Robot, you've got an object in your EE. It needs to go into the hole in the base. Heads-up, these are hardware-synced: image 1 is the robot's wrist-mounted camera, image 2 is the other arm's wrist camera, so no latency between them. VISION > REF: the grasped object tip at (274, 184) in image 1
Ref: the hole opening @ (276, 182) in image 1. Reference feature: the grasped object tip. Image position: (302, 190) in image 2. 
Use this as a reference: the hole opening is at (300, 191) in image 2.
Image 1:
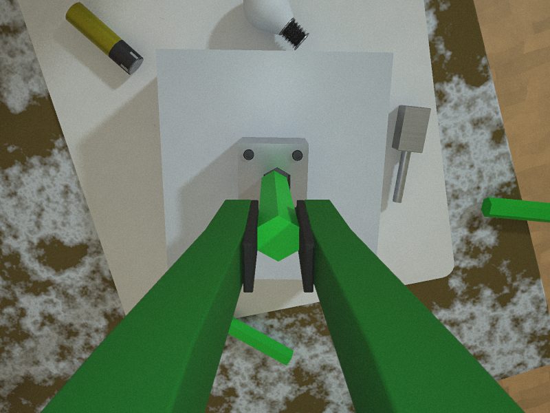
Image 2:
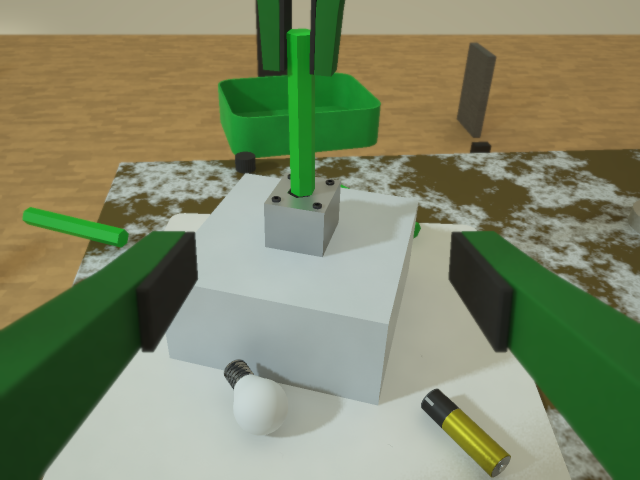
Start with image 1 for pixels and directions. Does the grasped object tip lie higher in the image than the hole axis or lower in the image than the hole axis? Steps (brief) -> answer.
Tip at (274, 184), hole at (276, 182)
Gap along the axis ≈ 0.4 mm
Pushed straight in, it lands at (274, 184)
Its miss has a component of 1.9 px toward the bottom of the picture
Scale that way ≈ 1.94 px/mm
Offset = 1.9 / 1.94 = 1.0 mm
Answer: lower
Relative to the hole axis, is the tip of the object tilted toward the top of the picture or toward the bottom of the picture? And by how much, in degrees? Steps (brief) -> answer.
Tip at (274, 184)
50 mm back along its center line: (275, 207)
If it were straight, that would be at (273, 211)
The difference has a component of 3.9 px toward the top of the picture
At about 2.46 px/mm, that's 3.9 / 2.46 = 1.6 mm
Its back end leans asin(1.6 / 50) = 2° that way, so its tip points toward the bottom of the picture
Answer: down, 2 degrees
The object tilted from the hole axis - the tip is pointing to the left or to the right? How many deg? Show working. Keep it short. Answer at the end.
Tip at (274, 184)
50 mm back along its center line: (275, 207)
If it were straight, that would be at (273, 211)
The difference has a component of 2.0 px to the right
At about 2.55 px/mm, that's 2.0 / 2.55 = 0.8 mm
Its back end leans asin(0.8 / 50) = 1° that way, so its tip points to the left
Answer: left, 1 degree
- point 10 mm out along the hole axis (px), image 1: (276, 186)
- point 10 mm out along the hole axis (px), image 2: (300, 176)
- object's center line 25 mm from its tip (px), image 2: (302, 151)
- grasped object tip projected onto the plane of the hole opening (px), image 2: (302, 191)
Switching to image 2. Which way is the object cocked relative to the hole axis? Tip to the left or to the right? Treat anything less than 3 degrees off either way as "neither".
neither
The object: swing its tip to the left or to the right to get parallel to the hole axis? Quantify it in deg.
left, 1 degree
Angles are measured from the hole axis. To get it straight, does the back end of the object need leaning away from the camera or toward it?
Away from the camera
